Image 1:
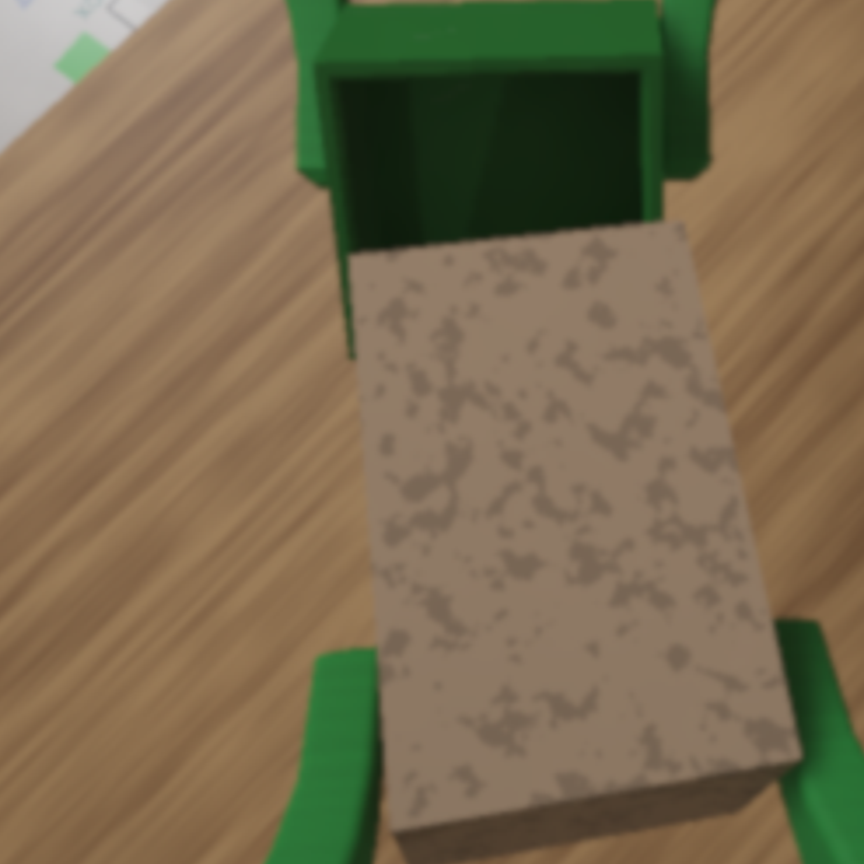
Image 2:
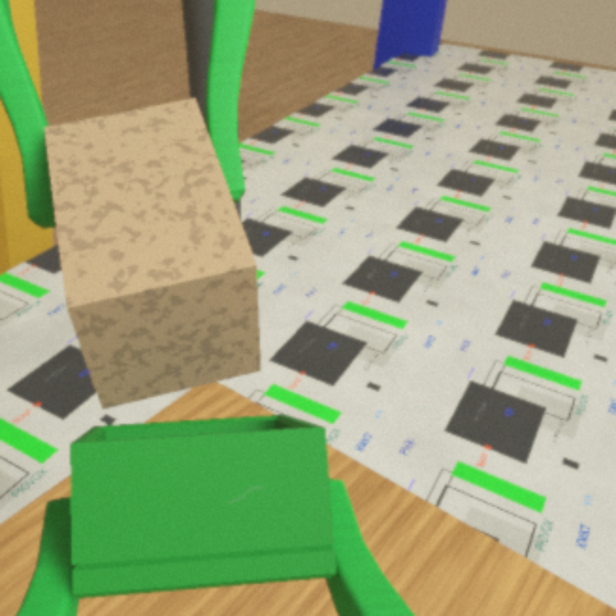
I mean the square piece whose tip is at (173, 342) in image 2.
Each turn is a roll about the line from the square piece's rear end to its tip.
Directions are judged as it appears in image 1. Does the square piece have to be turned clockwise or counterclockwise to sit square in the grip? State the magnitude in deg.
counterclockwise, 1.5 degrees

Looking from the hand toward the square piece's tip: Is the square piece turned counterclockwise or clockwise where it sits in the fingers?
clockwise
